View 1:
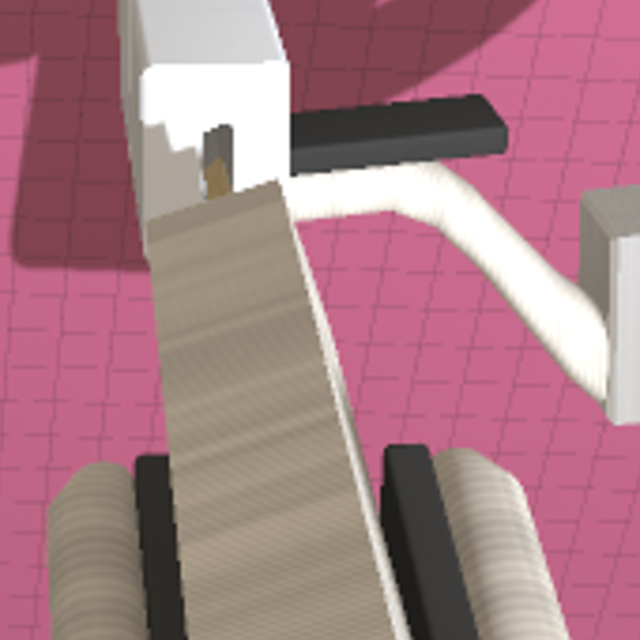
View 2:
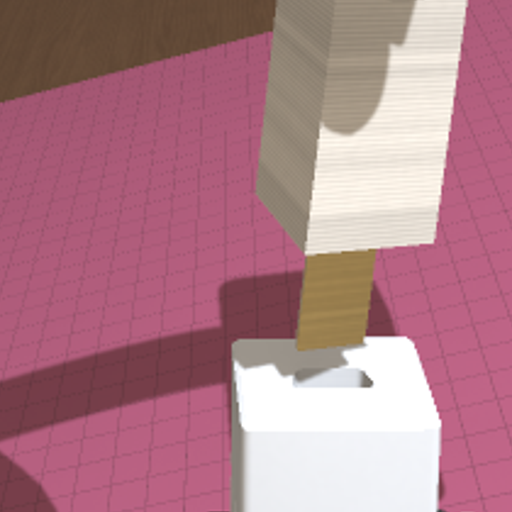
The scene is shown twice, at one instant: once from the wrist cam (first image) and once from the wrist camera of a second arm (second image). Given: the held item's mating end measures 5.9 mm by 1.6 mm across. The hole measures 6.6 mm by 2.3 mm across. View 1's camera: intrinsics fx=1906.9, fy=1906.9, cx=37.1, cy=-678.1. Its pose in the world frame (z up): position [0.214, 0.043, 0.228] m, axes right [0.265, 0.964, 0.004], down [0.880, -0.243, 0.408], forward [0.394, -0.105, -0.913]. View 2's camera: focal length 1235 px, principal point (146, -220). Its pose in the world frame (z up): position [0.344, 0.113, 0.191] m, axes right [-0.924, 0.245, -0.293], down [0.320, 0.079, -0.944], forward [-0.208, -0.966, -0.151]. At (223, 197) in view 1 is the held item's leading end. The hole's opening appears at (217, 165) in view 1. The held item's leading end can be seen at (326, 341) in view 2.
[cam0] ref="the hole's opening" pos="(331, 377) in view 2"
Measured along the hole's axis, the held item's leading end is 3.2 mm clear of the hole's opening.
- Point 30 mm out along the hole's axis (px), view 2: (340, 18)
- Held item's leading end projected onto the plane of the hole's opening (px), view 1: (217, 171)
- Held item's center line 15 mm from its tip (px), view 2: (349, 162)
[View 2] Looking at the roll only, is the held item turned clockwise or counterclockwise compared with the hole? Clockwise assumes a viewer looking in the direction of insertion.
Counterclockwise
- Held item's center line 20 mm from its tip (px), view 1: (253, 360)
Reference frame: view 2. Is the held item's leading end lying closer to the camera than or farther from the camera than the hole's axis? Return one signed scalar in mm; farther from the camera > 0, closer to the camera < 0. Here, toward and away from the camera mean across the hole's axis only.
-0.1
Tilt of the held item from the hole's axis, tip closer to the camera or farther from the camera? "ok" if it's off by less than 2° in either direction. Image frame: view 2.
Closer
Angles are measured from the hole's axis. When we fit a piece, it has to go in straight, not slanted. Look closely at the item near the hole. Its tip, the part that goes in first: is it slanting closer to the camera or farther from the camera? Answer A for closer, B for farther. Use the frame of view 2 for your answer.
A
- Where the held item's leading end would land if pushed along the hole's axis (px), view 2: (325, 378)
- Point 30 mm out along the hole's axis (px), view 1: (284, 465)
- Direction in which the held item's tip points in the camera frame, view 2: [-0.09, 0.98, 0.15]
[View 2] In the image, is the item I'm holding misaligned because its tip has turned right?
No
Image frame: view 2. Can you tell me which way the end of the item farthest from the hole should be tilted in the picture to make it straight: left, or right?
Left
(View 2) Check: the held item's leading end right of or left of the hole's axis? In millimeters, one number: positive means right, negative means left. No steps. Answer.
-0.4
